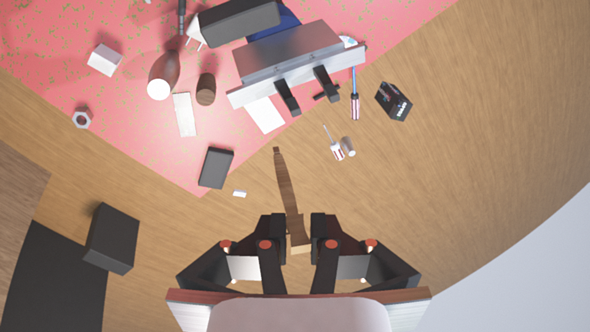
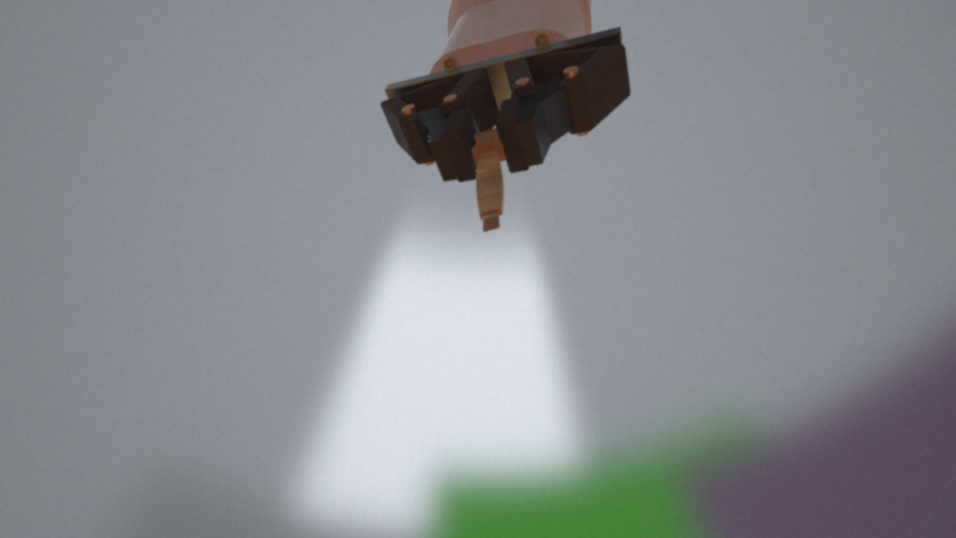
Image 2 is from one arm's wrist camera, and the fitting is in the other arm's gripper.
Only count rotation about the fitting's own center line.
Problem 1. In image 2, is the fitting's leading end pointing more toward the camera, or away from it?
Toward

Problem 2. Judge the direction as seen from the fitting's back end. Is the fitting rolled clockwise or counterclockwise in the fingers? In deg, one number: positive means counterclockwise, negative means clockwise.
-1

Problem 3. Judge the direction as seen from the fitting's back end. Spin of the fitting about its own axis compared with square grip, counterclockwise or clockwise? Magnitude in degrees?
1 degree clockwise

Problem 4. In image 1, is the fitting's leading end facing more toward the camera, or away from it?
Away
